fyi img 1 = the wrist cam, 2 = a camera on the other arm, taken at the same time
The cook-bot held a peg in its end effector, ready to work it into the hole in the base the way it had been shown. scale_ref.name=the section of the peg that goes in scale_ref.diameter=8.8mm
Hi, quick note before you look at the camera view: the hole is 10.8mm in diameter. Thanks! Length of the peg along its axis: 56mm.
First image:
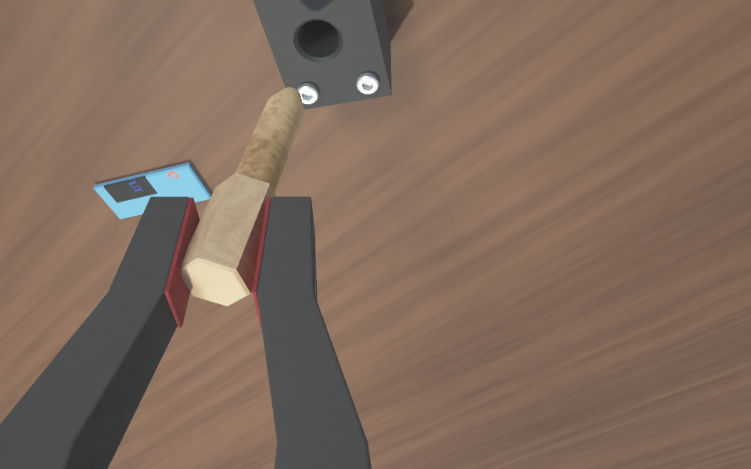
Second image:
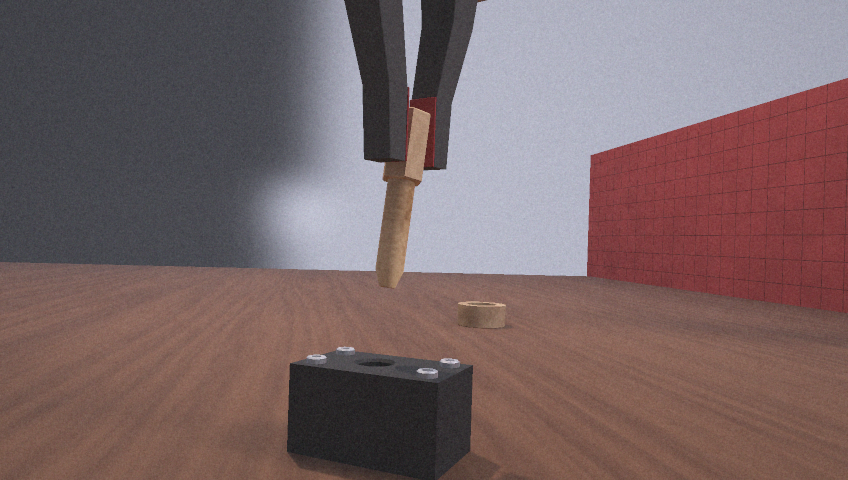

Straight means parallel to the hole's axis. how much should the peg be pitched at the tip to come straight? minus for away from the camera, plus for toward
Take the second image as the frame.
-7°
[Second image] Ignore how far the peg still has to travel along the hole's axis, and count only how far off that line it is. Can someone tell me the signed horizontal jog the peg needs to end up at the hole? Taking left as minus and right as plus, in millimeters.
-2.8 mm
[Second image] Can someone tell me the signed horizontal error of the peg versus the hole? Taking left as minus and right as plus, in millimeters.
+2.8 mm
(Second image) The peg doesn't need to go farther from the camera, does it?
No, it doesn't.
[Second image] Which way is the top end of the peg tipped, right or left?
It's tipped right.
